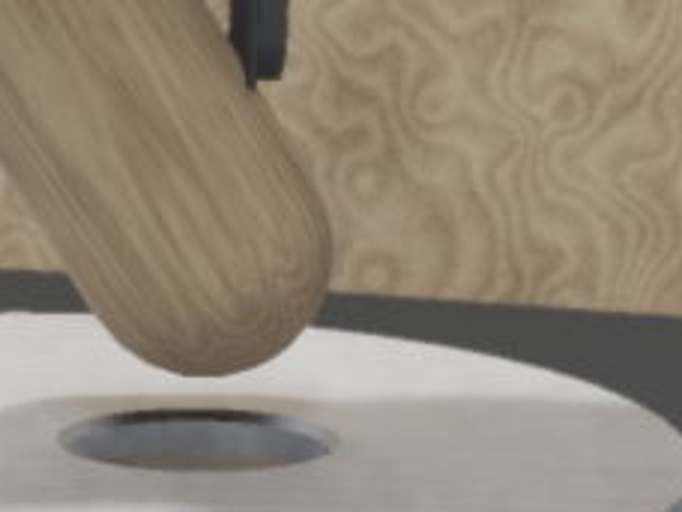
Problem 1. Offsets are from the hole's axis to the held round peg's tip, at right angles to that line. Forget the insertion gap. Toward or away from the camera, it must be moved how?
Toward the camera
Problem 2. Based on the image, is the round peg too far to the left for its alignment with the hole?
No
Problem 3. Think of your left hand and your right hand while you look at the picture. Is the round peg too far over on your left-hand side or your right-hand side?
It's too far over on the right-hand side.
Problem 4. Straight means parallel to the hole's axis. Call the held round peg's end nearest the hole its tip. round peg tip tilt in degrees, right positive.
33
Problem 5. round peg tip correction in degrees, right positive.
-33
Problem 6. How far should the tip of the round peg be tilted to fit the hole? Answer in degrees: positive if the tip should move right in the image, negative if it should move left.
-33°
